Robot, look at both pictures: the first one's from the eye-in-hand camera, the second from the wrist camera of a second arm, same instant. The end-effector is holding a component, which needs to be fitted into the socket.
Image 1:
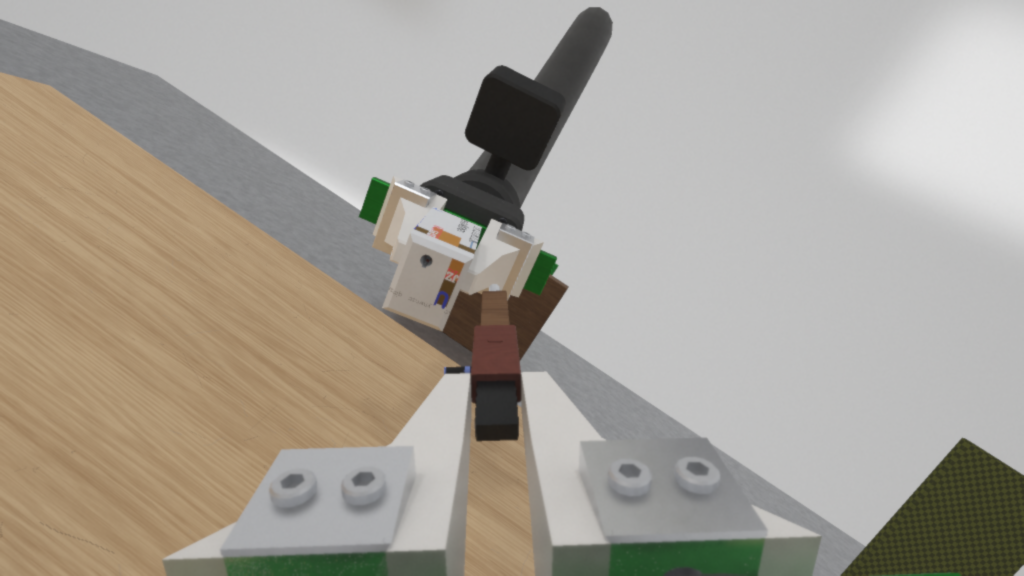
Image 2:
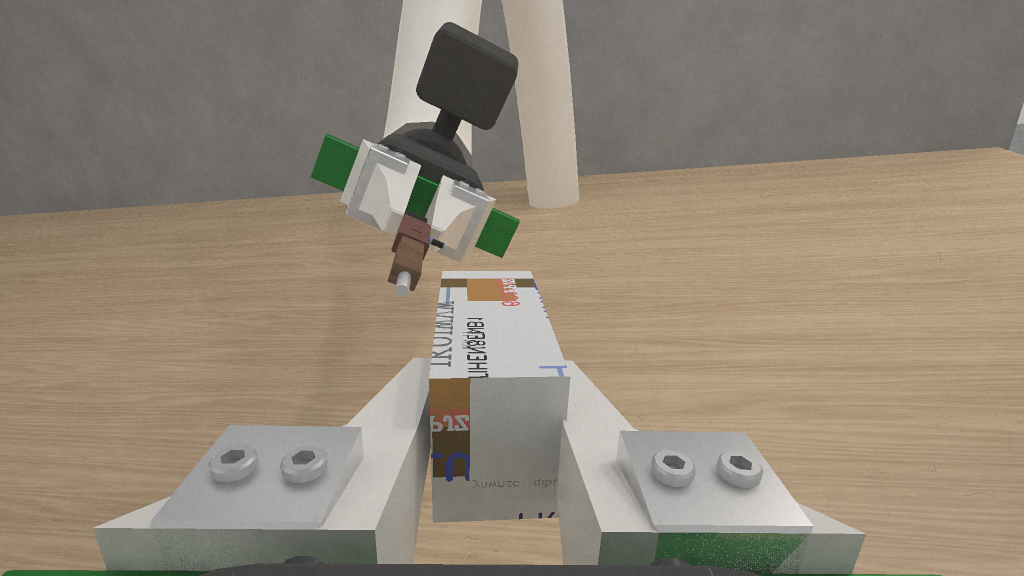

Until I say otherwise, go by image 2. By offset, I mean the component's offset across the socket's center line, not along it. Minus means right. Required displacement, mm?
-24.3 mm
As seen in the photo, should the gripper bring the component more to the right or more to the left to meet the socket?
It should bring it more to the right.
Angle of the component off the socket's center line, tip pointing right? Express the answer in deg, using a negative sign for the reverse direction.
2
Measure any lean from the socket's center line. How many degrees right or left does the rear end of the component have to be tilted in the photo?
2° right.
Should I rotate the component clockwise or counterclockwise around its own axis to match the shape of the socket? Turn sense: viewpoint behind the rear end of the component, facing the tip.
clockwise
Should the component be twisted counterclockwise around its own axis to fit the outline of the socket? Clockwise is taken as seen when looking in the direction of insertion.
no
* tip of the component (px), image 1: [494, 288]
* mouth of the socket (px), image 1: [426, 260]
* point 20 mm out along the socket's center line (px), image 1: [415, 278]
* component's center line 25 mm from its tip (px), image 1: [494, 317]
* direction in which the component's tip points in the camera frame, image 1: [-0.04, -0.33, 0.94]
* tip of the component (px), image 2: [401, 291]
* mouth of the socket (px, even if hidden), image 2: [497, 291]
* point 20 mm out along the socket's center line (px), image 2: [493, 267]
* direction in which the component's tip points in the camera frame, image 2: [0.13, 0.35, -0.93]
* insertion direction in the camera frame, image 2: [0.09, 0.35, -0.93]
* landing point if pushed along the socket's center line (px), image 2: [401, 291]
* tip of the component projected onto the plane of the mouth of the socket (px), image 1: [494, 288]
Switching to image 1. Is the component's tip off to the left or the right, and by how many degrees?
The left, 2°
